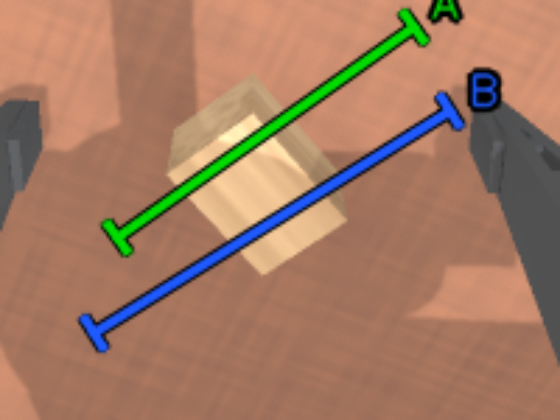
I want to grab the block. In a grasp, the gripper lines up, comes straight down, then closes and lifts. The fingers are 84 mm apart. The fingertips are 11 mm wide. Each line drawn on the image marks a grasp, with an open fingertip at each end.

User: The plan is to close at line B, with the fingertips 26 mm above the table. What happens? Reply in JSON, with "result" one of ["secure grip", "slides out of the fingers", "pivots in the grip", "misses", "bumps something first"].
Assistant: {"result": "misses"}
